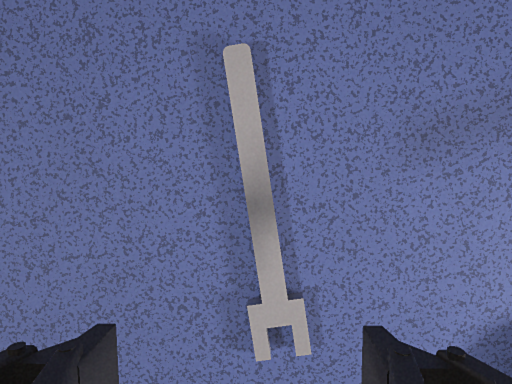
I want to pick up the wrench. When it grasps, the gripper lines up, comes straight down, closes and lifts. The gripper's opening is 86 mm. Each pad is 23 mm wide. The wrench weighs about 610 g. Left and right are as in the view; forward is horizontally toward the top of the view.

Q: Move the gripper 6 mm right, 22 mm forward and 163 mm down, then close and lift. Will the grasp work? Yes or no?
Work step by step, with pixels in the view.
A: Open fingertips: (210, 215) and (313, 215)
Their height above the table: 2 mm
Way in: clear.
The fingers overlap it by 10 mm from their tips.
Width at the pads: 24 mm
Once gripped, the pads press on it about 5° from head-on.
Weight: about 610 g
Center of mass: (263, 221), 5 mm horizontally from the middle of where it's gripped
The pads can hold that.
Answer: Yes

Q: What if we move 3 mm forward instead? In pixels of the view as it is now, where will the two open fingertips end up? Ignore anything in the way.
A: (117, 348) and (362, 350)
